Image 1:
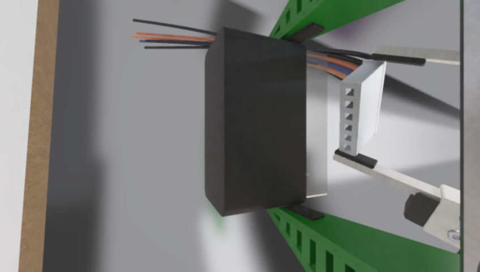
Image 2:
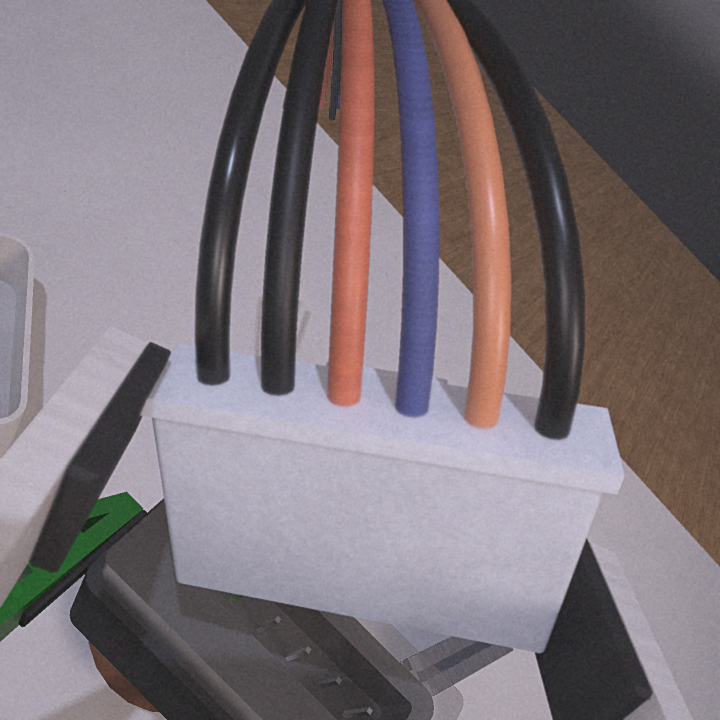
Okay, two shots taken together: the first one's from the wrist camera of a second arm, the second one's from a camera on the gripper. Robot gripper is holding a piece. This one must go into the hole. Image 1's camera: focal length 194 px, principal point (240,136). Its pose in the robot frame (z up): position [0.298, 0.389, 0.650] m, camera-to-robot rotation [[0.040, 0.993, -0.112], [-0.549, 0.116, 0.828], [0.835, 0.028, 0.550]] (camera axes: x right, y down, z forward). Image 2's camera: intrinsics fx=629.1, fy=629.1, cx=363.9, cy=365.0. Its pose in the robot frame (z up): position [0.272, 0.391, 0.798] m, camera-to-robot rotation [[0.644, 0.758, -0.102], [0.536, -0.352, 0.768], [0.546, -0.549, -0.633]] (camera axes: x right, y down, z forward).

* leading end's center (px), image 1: (348,122)
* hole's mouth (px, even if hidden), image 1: (306,126)
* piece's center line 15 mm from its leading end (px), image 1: (362,107)
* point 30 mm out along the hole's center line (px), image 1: (356,127)
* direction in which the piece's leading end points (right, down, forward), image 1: [-0.73, 0.52, -0.45]
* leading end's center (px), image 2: (360,584)
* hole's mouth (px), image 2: (296,633)
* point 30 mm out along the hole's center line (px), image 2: (400,587)
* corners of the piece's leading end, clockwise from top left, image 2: (204,524), (540,586), (545,656), (173,583)
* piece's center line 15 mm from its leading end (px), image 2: (370,483)
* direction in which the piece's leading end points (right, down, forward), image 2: [-0.06, 0.84, 0.54]
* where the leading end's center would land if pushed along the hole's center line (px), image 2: (284,622)
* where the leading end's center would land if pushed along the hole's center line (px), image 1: (306,120)

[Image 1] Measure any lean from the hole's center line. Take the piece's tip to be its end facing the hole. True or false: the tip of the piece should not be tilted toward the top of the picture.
False

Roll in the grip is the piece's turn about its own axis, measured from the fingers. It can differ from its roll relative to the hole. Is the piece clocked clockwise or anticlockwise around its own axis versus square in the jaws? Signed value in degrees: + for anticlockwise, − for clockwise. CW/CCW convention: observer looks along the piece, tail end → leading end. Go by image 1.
-7.8

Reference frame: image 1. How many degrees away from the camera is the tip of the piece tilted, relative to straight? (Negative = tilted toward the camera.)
-11.7°

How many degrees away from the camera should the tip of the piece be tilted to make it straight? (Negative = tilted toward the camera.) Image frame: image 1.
11.7°

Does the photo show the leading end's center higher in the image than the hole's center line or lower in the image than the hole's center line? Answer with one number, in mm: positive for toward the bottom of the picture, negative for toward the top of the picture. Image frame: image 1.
-2.2

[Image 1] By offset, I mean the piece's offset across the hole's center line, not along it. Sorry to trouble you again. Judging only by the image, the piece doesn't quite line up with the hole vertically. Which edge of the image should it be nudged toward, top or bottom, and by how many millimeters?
Bottom, 2.2 mm

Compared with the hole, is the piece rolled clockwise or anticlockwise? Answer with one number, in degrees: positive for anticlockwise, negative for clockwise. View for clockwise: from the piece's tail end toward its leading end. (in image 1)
+20.8

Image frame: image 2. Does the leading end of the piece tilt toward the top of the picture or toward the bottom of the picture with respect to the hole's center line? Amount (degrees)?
down, 31.7 deg

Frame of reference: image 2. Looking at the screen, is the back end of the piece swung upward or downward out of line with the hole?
upward
